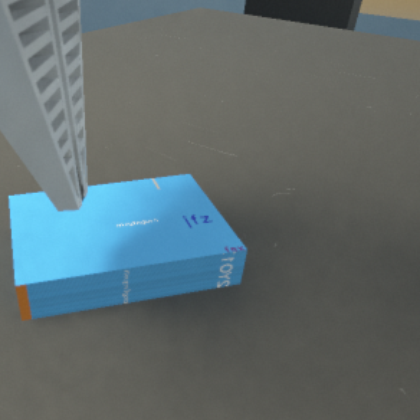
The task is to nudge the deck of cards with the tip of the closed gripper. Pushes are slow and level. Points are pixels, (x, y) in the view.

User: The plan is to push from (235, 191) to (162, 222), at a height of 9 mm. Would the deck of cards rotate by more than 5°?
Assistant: No.

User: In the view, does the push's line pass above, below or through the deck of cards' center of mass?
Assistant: Through it

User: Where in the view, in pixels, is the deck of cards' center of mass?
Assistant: (117, 237)
